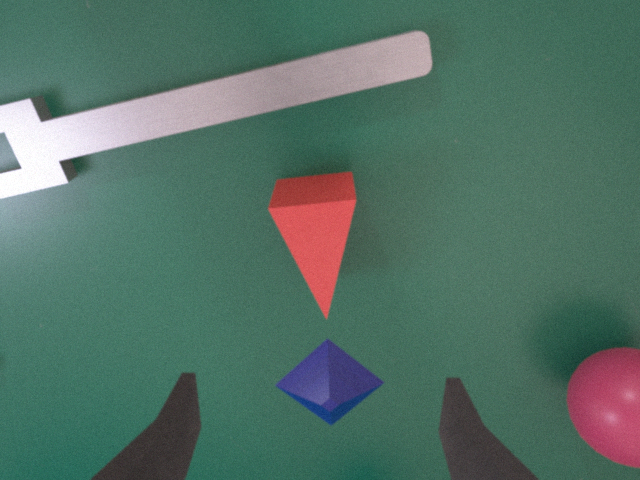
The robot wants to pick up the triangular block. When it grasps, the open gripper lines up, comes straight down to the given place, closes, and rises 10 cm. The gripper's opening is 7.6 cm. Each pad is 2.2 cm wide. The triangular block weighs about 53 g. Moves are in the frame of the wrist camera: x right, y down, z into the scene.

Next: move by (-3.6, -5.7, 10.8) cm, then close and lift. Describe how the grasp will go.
A finger hits the triangular block on the way in.

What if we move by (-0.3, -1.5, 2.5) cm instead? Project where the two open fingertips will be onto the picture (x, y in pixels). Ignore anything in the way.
(207, 336) and (417, 340)

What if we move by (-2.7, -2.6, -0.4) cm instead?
(108, 320) and (357, 325)
